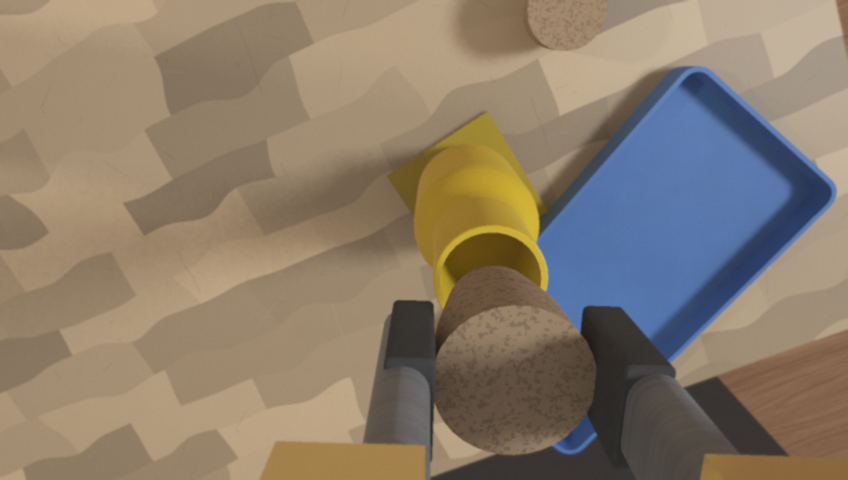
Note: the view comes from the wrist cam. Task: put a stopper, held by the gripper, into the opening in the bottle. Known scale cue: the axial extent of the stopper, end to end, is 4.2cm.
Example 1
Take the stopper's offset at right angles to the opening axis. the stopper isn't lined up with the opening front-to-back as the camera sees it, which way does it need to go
back, away from the camera

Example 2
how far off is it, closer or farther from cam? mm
closer, 2.6 mm

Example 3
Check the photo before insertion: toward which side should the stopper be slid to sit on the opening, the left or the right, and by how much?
The right, 1.6 mm

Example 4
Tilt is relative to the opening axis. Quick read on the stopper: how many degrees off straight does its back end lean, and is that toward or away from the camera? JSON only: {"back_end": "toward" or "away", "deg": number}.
{"back_end": "toward", "deg": 2}
